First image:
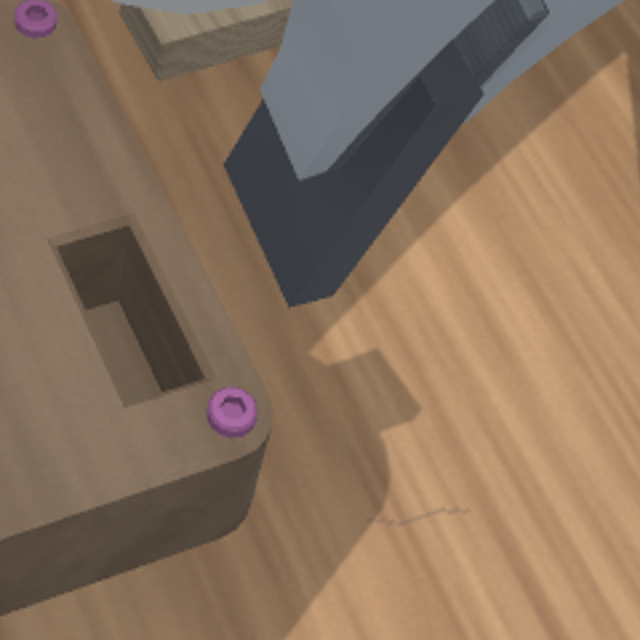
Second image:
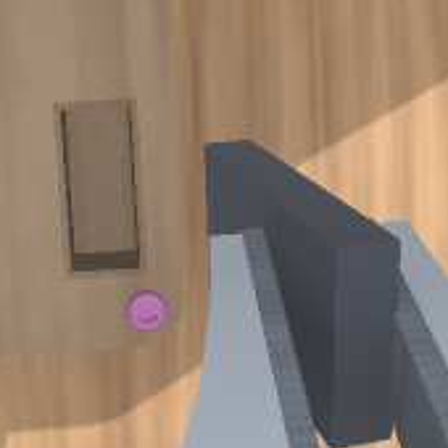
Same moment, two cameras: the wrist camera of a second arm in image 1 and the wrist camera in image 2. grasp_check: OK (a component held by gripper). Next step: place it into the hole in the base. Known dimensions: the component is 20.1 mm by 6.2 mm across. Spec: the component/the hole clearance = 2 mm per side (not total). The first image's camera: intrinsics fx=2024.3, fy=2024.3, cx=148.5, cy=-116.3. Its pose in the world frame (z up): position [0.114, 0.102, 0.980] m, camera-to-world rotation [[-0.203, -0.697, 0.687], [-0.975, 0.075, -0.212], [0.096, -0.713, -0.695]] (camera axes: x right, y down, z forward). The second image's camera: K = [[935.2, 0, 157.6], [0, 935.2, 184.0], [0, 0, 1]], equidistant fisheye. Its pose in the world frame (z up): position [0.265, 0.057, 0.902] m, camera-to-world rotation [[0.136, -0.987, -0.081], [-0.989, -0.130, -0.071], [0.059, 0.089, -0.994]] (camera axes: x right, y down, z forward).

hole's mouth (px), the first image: [129, 306]
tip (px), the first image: [277, 229]
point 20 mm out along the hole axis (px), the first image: [144, 210]
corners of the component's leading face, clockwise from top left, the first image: [223, 164], [266, 155], [332, 296], [288, 308]
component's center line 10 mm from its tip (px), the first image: [304, 188]
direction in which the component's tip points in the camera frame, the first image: [-0.28, 0.62, 0.73]
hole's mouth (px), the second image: [100, 190]
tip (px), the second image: [229, 214]
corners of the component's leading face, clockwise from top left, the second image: [203, 143], [249, 139], [252, 282], [209, 287]
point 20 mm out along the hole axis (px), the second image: [100, 205]
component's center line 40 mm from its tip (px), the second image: [344, 328]
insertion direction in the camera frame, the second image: [-0.06, -0.09, 0.99]
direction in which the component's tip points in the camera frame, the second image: [-0.20, -0.24, 0.95]
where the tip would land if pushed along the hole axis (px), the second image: [217, 204]
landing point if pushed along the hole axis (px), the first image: [263, 289]
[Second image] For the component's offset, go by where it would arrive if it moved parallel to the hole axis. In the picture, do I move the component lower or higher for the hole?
Move it higher in the picture.
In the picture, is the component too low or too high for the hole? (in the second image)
It's too low in the picture.
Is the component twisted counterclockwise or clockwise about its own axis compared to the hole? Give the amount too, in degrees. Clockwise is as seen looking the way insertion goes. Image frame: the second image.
counterclockwise, 1°
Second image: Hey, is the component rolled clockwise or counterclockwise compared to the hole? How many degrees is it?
counterclockwise, 1°
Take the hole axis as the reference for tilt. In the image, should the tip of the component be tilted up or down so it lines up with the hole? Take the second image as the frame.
down
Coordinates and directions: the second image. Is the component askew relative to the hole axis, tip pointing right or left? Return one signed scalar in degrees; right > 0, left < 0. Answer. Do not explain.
-8
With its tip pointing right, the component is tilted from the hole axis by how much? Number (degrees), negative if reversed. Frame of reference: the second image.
-8
